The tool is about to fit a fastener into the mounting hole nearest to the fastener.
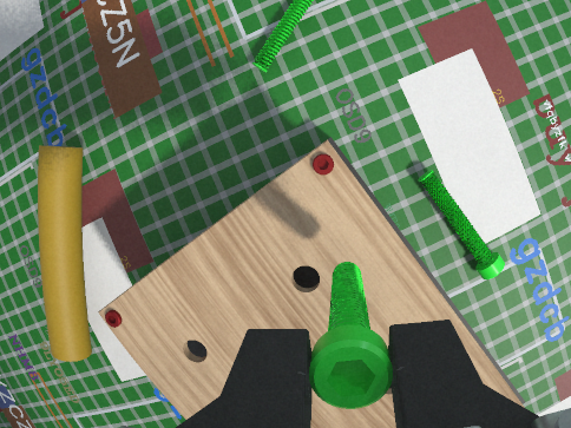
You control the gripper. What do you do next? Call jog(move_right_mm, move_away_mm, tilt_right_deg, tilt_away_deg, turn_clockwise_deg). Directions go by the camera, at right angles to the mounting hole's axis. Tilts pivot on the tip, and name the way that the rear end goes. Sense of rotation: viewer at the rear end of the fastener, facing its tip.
jog(-11.8, 9.0, 0, 0, 0)

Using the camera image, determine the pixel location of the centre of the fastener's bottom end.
(346, 274)

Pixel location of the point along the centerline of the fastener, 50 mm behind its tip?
(350, 361)

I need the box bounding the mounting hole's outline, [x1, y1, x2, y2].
[291, 265, 319, 292]

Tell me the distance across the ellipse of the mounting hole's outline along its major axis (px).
29 px

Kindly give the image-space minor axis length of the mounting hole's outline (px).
27 px

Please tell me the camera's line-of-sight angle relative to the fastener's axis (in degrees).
16 degrees

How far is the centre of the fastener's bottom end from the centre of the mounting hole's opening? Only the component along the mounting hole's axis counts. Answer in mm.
19.1 mm

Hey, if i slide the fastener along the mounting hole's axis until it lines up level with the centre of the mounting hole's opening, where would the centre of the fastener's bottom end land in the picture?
(346, 257)

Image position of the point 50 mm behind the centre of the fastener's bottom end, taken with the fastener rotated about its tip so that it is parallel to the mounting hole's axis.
(350, 362)

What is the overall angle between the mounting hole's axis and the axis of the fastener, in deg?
0 degrees
